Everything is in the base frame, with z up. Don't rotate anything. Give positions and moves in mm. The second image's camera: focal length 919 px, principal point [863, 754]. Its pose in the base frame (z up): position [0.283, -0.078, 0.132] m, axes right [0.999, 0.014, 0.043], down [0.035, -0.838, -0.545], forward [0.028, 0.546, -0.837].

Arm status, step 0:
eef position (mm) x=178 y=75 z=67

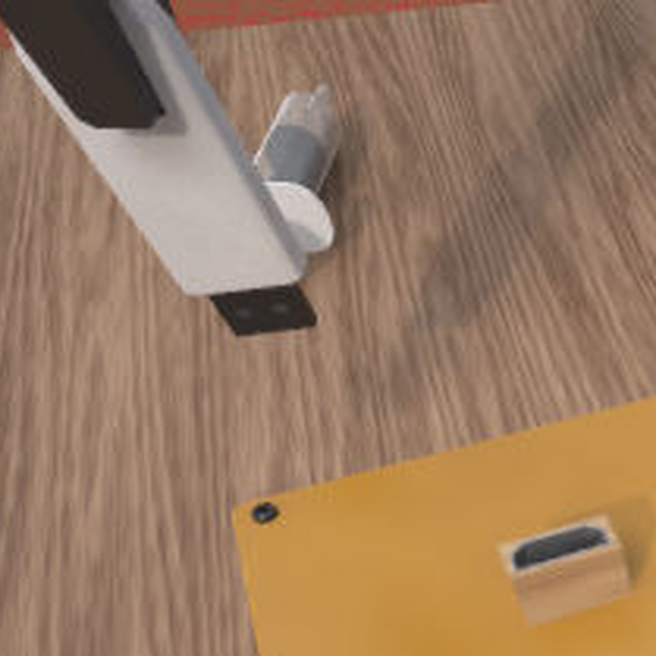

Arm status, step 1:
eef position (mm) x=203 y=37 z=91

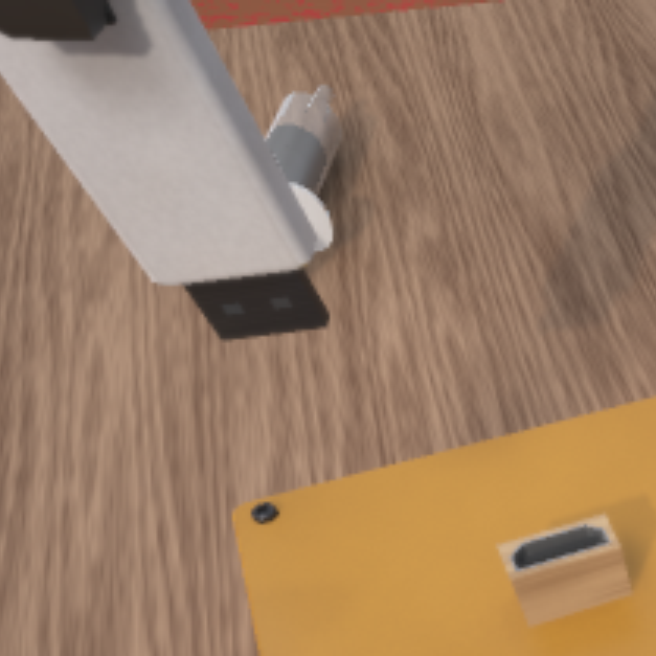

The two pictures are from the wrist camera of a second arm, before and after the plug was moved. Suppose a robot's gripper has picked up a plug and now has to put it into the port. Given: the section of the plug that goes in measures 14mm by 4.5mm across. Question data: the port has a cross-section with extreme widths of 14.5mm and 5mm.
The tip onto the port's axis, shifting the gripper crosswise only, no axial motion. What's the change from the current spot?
x=33 y=-10 z=0
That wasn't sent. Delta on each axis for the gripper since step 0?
x=25 y=-38 z=24
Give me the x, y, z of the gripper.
x=203 y=37 z=91
